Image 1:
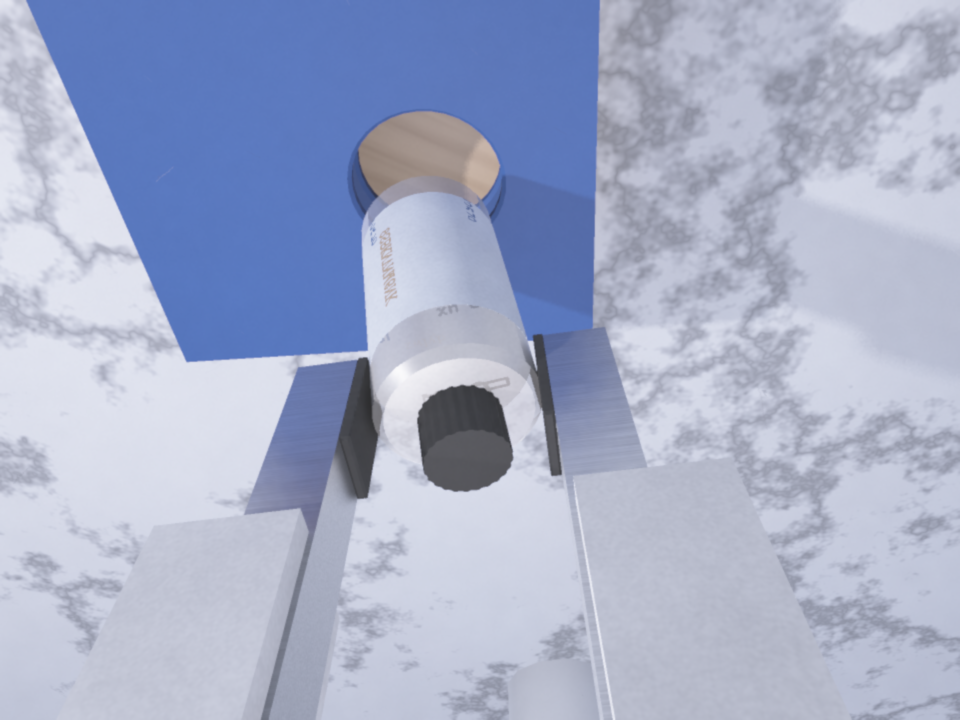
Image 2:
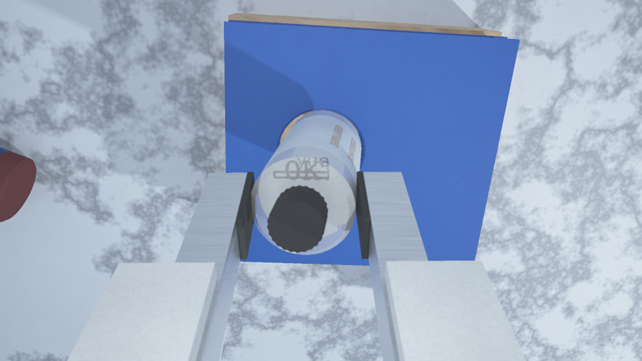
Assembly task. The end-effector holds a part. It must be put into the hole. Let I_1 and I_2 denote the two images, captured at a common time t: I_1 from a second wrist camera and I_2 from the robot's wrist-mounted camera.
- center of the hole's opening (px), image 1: [426, 185]
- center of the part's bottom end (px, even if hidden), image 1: [426, 231]
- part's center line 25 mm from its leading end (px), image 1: [436, 285]
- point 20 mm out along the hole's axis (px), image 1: [423, 224]
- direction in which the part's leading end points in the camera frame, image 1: [-0.15, -0.65, 0.75]
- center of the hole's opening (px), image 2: [321, 152]
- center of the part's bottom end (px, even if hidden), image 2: [323, 147]
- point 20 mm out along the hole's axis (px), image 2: [322, 166]
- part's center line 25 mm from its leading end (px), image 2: [317, 164]
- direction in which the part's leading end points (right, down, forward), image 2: [0.11, -0.35, 0.93]
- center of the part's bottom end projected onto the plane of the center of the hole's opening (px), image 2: [322, 139]
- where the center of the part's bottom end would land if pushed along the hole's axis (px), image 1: [428, 206]

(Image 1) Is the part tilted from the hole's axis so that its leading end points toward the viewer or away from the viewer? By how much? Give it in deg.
1° away

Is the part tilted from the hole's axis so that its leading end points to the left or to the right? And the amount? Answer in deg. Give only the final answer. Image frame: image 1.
8° left

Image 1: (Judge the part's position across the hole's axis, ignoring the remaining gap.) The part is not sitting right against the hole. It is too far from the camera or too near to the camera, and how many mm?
Too far from the camera, by 6.5 mm.

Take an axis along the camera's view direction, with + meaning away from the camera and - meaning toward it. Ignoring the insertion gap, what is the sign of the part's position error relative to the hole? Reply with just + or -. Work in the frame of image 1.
+

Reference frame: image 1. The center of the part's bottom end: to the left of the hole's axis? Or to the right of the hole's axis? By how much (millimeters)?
1.1 mm right

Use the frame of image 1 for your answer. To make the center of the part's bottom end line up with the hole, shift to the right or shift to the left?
left

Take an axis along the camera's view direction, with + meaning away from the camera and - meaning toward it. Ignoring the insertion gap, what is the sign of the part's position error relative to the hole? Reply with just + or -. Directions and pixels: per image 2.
-

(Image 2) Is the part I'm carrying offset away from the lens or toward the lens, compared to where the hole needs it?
It's offset toward the lens.
